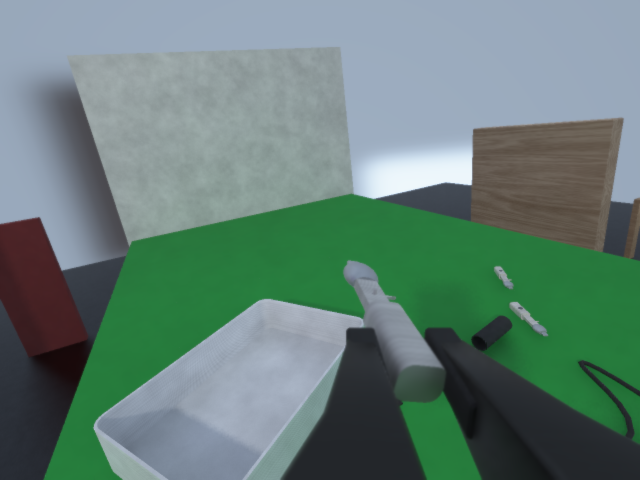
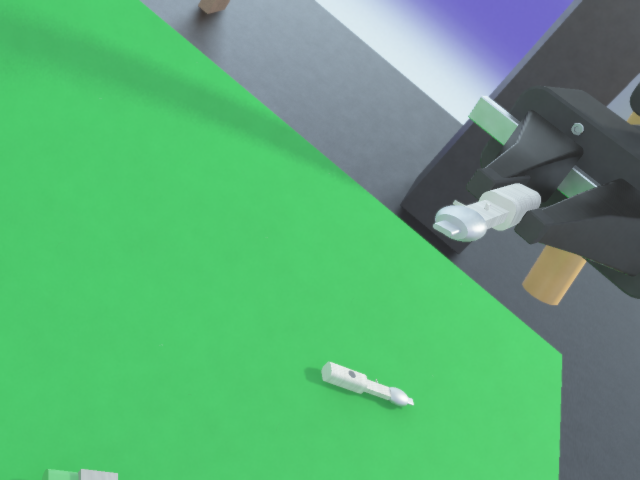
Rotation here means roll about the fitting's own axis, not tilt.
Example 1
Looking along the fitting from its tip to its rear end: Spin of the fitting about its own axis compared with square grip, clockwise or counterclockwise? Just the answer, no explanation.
Counterclockwise

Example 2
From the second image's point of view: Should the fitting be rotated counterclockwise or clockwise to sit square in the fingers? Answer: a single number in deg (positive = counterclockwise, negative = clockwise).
-12

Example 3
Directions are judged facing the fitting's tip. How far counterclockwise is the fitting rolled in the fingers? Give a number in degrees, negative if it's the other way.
+12

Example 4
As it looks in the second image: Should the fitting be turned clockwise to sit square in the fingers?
Yes
